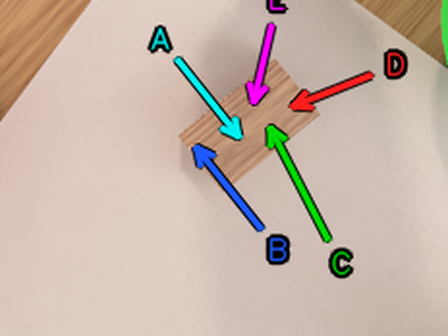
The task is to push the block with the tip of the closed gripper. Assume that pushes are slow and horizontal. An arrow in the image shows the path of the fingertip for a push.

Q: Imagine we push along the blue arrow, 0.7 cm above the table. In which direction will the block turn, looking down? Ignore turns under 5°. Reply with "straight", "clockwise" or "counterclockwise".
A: clockwise
